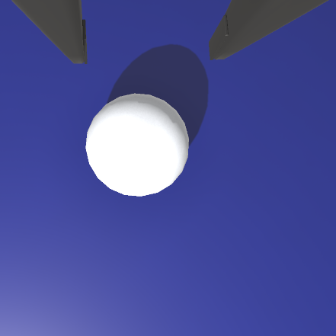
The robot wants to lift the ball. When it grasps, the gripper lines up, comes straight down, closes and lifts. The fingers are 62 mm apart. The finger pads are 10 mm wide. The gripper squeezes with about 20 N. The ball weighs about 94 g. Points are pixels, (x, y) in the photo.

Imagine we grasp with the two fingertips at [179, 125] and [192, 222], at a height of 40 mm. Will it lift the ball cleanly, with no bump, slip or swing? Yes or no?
No
